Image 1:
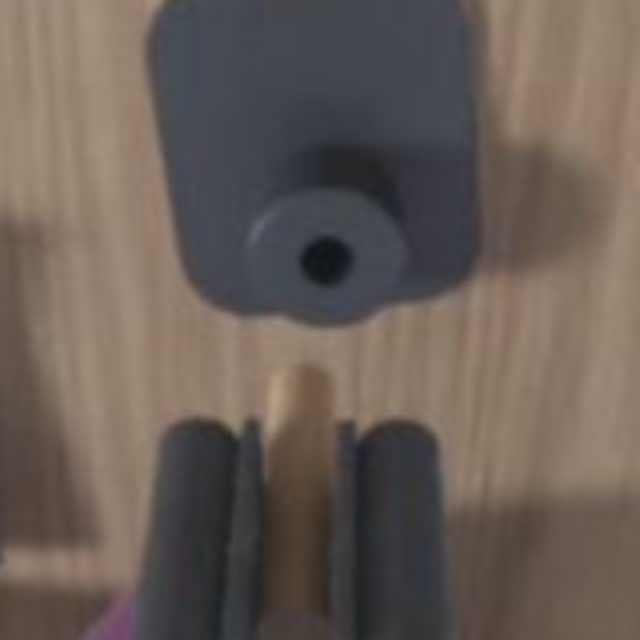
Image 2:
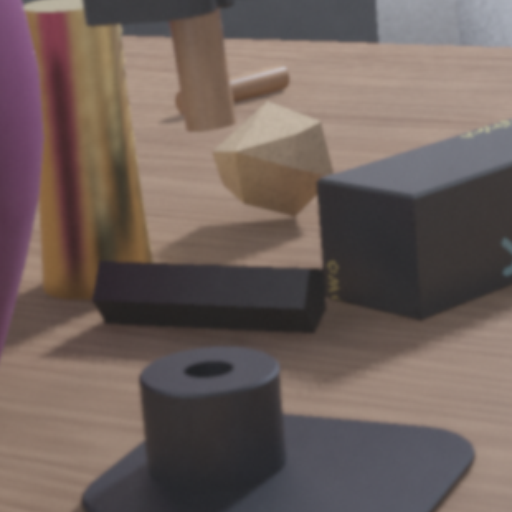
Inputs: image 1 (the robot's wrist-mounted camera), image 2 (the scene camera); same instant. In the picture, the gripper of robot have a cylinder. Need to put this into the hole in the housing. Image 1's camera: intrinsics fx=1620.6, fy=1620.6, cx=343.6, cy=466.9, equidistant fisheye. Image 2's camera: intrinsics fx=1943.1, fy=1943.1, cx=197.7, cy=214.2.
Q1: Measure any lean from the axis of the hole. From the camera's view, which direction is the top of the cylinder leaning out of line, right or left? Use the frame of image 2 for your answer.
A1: Left
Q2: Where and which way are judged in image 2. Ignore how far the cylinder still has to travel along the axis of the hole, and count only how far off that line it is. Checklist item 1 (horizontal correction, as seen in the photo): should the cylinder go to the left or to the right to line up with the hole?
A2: Left
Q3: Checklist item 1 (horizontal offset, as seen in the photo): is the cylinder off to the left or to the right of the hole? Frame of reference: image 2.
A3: Right
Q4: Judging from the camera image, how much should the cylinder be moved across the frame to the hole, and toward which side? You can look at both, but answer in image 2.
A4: 3.3 mm toward the left
